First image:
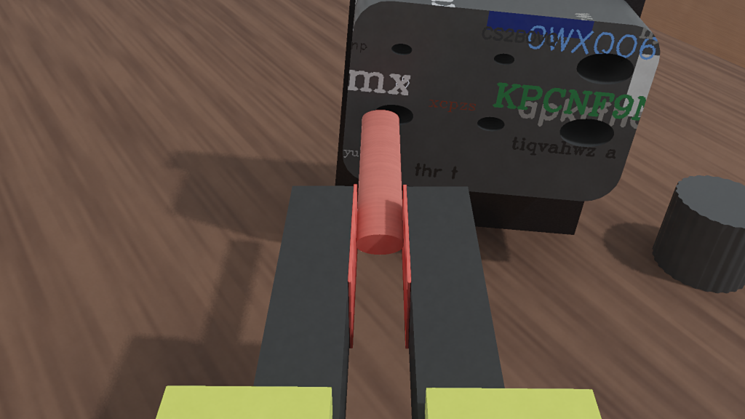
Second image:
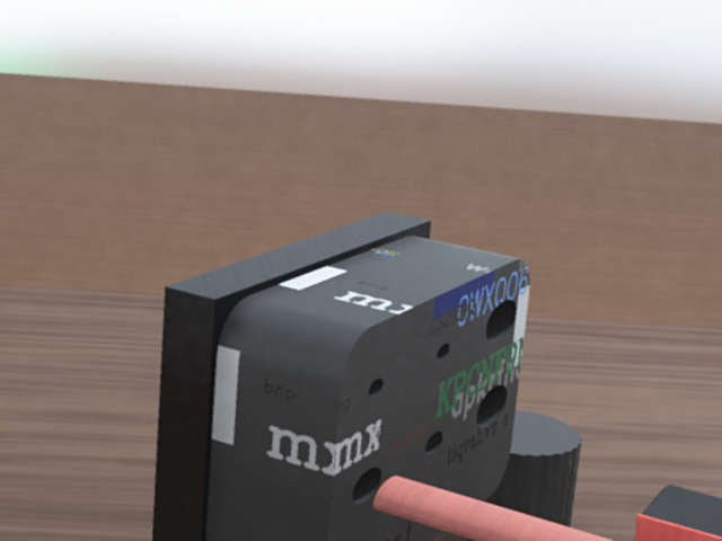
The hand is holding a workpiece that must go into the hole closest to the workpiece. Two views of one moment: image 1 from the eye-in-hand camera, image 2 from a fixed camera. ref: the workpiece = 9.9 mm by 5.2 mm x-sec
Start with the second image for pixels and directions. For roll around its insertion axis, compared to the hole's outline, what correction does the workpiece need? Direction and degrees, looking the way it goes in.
Clockwise 6°
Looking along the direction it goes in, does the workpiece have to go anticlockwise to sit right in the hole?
No
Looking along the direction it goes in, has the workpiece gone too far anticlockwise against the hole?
Yes
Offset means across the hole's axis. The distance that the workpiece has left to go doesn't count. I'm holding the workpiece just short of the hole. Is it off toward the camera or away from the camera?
It's off toward the camera.
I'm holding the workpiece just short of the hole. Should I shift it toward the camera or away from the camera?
I should shift it away from the camera.
